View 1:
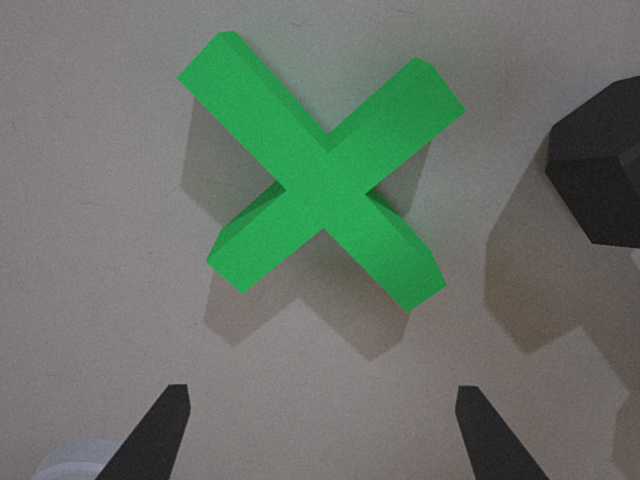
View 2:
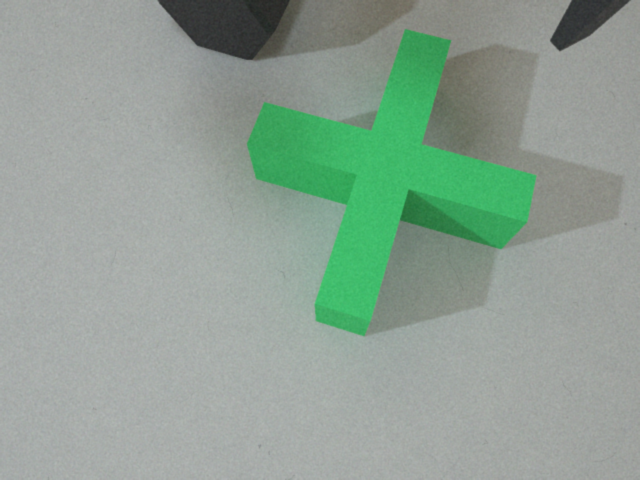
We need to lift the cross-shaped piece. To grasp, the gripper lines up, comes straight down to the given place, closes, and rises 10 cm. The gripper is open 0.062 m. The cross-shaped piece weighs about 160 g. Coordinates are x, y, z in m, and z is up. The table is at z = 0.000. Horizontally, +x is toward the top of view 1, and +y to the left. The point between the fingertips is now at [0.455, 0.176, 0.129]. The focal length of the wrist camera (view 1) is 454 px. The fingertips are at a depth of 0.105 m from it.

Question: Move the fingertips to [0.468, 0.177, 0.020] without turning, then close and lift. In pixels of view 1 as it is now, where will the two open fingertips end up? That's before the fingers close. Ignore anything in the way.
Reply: [249, 184] and [391, 185]

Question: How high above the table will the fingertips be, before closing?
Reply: 0.020 m

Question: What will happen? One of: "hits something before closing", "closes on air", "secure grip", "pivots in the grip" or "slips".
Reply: secure grip
